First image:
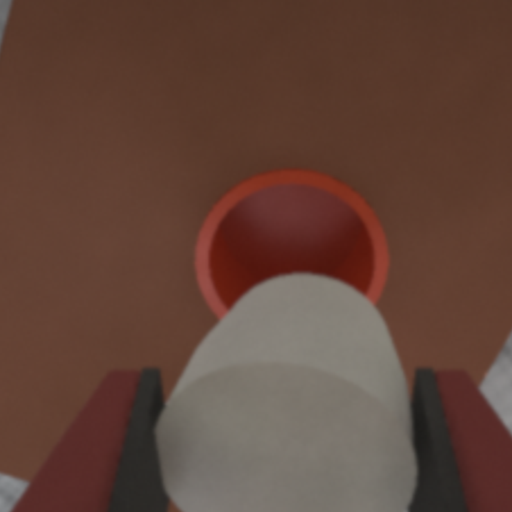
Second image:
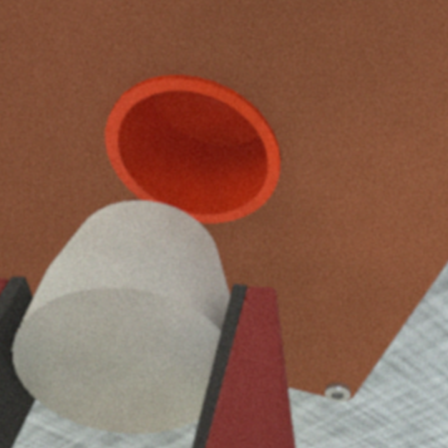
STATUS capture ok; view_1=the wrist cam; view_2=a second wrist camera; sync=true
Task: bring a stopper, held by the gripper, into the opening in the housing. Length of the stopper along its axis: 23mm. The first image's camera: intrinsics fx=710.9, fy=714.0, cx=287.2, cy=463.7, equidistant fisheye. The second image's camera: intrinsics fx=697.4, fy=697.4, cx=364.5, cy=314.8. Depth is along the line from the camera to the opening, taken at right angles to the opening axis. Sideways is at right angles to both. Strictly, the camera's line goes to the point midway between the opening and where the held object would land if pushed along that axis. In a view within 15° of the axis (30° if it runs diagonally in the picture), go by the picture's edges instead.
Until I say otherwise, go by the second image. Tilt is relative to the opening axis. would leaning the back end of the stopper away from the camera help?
yes

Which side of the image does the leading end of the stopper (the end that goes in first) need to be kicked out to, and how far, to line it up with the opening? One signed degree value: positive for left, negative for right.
-4.8°

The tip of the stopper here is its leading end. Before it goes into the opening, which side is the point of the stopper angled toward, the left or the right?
It's angled toward the left.

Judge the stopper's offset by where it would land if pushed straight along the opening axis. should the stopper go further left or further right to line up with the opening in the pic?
further right

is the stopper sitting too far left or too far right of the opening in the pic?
too far left
